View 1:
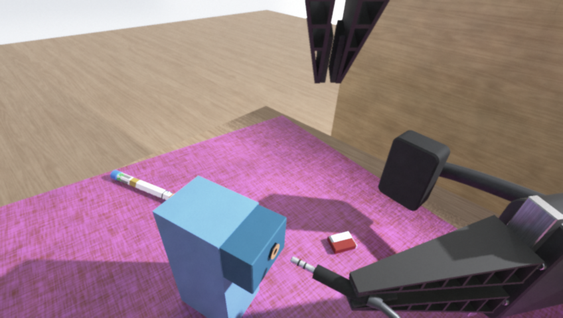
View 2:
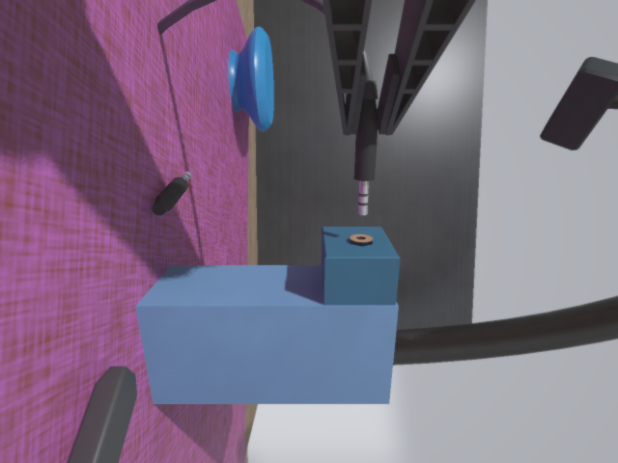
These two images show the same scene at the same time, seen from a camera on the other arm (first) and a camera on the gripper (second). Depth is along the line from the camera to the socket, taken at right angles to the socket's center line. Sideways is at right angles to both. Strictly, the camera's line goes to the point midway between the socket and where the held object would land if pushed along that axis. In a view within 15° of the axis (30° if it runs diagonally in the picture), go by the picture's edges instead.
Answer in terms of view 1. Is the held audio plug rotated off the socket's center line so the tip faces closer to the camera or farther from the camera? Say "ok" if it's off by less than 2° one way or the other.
ok
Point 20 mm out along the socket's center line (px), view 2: (363, 188)
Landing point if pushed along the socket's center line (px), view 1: (275, 251)
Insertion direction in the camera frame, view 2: [0.00, 0.94, 0.33]
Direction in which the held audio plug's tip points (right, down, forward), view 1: [-0.87, -0.32, 0.37]
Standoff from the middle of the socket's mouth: 9.7 mm
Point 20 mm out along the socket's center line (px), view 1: (308, 268)
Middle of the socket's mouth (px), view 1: (275, 251)
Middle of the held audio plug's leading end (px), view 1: (291, 258)
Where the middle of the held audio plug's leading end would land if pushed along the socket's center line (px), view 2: (361, 238)
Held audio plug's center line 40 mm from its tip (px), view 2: (368, 105)
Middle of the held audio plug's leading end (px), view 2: (362, 215)
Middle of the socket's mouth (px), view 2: (361, 238)
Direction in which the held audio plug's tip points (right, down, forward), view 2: [0.00, 0.94, 0.33]
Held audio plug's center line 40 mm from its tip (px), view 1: (364, 296)
